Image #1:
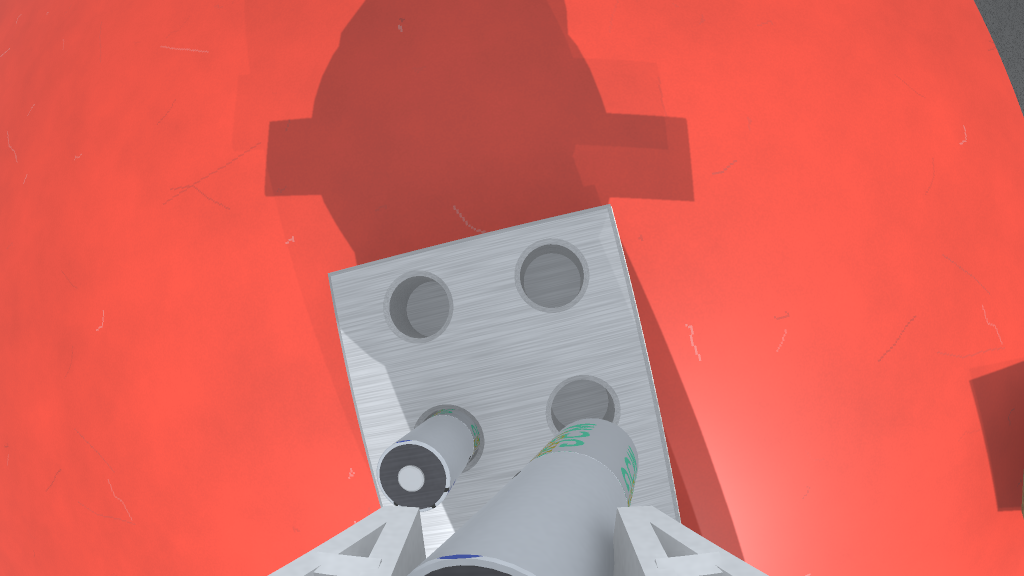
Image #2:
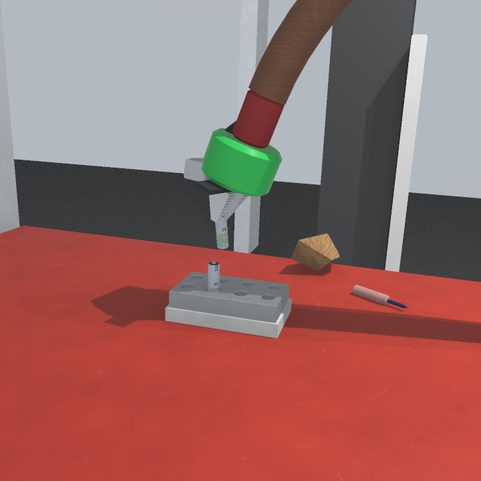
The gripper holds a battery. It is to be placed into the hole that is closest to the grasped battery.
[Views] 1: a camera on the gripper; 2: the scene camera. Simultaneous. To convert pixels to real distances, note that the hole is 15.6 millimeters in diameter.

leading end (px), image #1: (592, 462)
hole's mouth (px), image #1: (583, 412)
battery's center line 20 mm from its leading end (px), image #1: (568, 505)
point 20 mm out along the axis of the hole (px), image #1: (588, 428)
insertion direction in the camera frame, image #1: [0.07, 0.08, 0.99]
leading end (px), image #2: (223, 246)
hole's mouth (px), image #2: (222, 280)
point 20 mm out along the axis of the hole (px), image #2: (222, 265)
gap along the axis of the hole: 45 mm
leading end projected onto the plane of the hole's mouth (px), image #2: (222, 280)
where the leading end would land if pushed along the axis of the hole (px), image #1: (579, 414)

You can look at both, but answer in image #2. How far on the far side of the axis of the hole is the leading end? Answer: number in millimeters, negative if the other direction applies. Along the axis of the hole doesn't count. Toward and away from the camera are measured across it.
-1

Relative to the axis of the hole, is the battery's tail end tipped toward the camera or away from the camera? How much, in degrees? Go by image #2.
toward, 10.9 degrees

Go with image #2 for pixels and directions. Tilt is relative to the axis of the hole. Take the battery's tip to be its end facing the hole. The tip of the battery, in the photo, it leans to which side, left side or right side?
right

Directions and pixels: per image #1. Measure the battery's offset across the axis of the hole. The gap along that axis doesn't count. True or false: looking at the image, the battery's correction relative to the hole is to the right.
True

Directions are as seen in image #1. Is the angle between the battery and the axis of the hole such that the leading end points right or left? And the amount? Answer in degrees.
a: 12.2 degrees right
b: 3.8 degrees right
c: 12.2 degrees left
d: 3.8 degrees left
a

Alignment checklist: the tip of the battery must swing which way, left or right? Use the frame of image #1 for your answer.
left

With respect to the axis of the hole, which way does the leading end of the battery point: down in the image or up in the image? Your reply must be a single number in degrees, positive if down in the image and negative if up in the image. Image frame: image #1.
-0.7
